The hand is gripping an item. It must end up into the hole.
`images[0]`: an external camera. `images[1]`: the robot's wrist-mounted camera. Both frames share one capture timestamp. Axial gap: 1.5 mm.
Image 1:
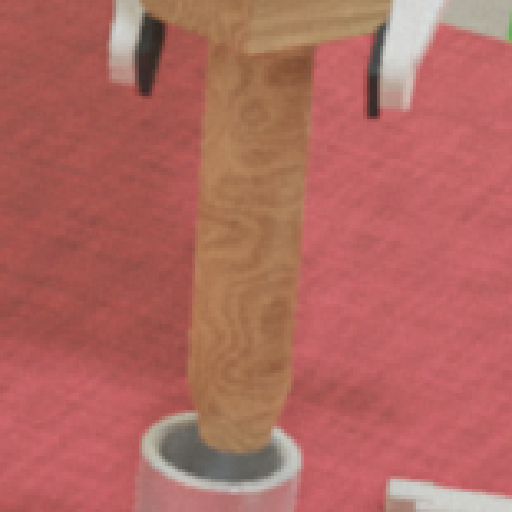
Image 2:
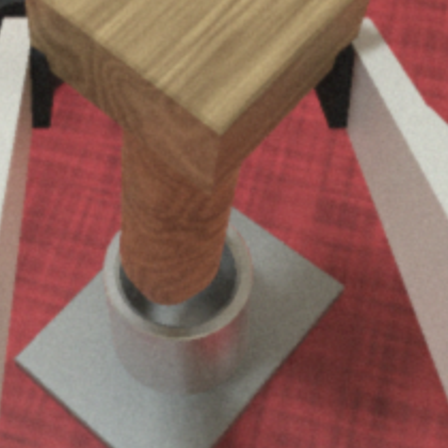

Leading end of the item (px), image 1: [235, 438]
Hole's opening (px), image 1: [221, 449]
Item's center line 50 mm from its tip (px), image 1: [253, 168]
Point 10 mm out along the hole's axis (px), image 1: [227, 399]
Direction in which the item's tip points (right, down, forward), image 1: [-0.03, 0.89, 0.46]
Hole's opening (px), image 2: [177, 268]
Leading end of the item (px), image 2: [167, 274]
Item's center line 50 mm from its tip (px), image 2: [182, 145]
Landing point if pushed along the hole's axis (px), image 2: [167, 278]
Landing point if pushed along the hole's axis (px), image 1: [234, 446]

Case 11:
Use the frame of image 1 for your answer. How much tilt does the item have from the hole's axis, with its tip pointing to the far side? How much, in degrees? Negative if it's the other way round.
-6

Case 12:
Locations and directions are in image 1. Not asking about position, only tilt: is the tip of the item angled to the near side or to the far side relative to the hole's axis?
Near side

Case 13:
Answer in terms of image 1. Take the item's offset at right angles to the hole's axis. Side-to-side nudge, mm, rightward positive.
-2.2 mm

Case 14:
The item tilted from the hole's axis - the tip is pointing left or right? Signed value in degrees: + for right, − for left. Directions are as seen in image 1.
3

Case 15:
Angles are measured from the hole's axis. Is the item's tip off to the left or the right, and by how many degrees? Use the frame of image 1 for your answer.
The right, 3°

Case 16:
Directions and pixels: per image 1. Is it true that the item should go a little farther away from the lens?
No

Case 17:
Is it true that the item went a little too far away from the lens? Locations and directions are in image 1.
Yes
